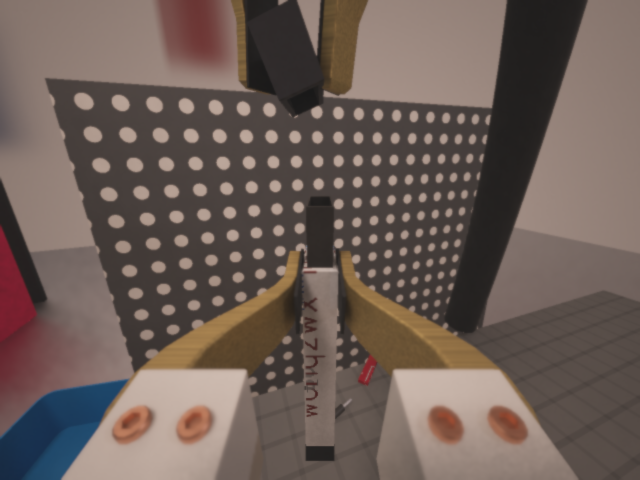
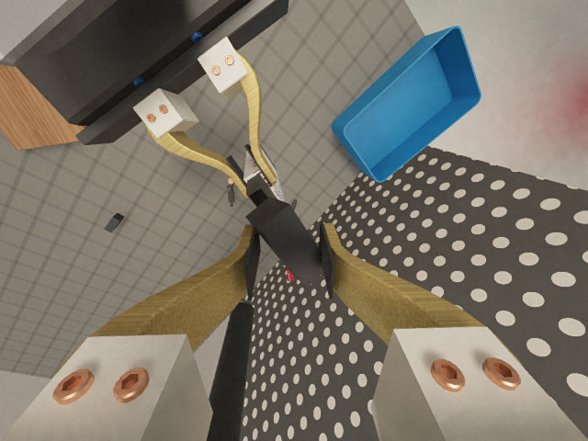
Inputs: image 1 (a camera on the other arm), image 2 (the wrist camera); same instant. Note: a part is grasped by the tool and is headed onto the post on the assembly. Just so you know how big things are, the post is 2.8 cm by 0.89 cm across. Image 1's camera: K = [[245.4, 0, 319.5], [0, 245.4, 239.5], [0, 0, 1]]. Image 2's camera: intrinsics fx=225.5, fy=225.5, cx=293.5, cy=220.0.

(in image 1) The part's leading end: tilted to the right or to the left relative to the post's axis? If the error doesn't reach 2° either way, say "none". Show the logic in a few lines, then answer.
Leading end at [305, 102]
10 mm back along its center line: [292, 69]
If it were straight, that would be at [304, 67]
The difference has a component of 12.1 px to the left
At about 3.19 px/mm, that's 12.1 / 3.19 = 3.8 mm
Its back end leans asin(3.8 / 10) = 22° that way, so its leading end points to the right
So: right
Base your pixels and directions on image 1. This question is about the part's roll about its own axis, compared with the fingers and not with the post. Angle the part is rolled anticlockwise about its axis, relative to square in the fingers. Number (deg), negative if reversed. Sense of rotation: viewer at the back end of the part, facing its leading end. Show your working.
Across its leading end, its midline runs from [287, 111] to [324, 94]
Square in the fingers, that would run from [291, 111] to [321, 92]
So it's rolled about 33° anticlockwise
So: 33
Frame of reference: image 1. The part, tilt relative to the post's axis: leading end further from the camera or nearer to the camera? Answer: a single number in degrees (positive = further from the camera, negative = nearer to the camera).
2
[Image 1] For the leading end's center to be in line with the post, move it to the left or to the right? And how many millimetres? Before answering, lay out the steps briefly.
Leading end at [305, 102], post at [319, 200]
Gap along the axis ≈ 31.9 mm
Pushed straight on, it lands at [306, 200]
Its miss has a component of 13.0 px to the left
Scale that way ≈ 2.74 px/mm
Offset = 13.0 / 2.74 = 4.7 mm
So: right, 4.7 mm
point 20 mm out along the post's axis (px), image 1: [319, 142]
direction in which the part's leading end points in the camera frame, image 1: [0.38, 0.87, 0.31]
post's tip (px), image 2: [267, 208]
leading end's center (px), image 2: [279, 234]
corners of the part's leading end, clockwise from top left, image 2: [244, 216], [270, 196], [307, 249], [286, 268]
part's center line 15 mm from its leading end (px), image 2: [294, 246]
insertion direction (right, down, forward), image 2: [-0.15, -0.49, 0.86]
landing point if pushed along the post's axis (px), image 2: [273, 203]
